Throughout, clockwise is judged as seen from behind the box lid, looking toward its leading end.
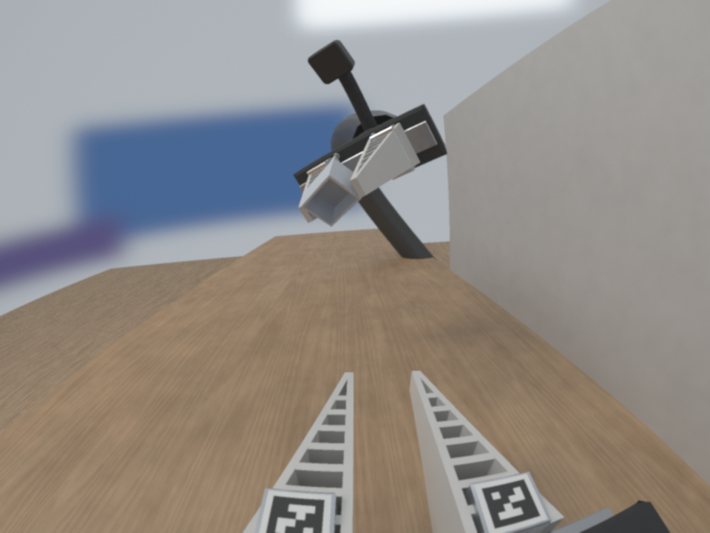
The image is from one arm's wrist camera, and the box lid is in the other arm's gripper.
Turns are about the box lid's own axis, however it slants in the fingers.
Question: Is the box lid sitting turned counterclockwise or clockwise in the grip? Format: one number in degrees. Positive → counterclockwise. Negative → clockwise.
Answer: -18
